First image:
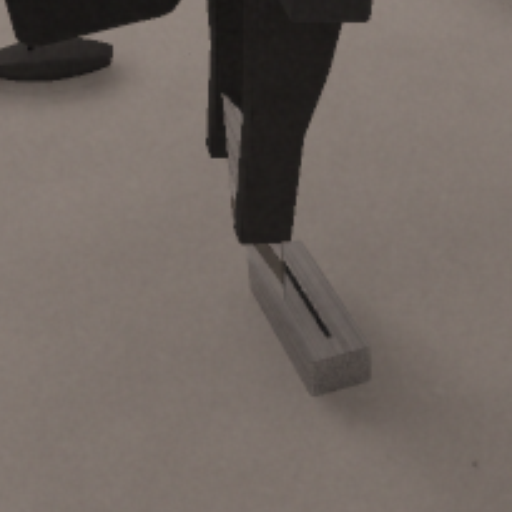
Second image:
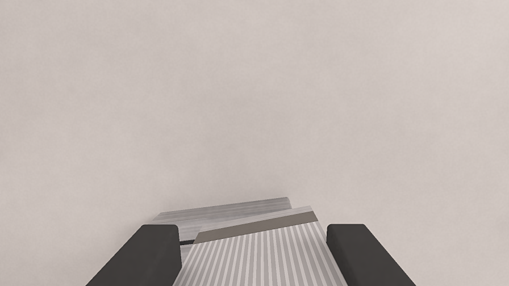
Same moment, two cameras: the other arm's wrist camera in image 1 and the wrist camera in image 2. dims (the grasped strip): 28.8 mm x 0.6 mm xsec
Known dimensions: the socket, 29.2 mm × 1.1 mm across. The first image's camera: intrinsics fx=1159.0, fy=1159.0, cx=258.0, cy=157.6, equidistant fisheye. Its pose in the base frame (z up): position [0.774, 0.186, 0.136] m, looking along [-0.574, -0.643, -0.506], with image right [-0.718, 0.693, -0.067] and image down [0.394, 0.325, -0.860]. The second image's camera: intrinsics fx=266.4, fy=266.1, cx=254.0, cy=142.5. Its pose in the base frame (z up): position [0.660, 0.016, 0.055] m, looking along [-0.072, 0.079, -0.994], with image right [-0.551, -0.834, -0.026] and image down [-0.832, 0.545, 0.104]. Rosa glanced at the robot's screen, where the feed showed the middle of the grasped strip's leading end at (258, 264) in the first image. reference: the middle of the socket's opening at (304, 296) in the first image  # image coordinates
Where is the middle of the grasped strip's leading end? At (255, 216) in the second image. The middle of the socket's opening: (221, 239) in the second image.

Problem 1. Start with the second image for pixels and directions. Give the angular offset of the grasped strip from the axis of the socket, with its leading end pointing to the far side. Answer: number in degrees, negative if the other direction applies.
0
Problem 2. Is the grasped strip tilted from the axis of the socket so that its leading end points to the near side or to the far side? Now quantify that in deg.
0°
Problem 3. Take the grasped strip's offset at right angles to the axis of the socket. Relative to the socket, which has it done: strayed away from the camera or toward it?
toward
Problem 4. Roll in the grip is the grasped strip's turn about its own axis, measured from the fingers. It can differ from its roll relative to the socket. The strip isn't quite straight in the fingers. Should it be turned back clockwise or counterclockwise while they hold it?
It should be turned back clockwise, 11 degrees.
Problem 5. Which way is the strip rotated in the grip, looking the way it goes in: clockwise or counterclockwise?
counterclockwise
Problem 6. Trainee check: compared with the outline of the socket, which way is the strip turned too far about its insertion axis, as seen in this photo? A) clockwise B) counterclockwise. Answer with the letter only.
B
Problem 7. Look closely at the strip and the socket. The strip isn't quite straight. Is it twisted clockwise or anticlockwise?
anticlockwise
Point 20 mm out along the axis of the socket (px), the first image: (300, 219)
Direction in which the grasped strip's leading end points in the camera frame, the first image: [0.07, 0.86, 0.51]
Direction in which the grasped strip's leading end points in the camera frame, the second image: [0.03, -0.10, 0.99]
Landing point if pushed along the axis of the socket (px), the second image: (256, 211)
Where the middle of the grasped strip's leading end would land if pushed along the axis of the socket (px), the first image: (260, 277)
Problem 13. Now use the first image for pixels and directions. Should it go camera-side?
Yes.
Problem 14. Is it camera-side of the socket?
No.
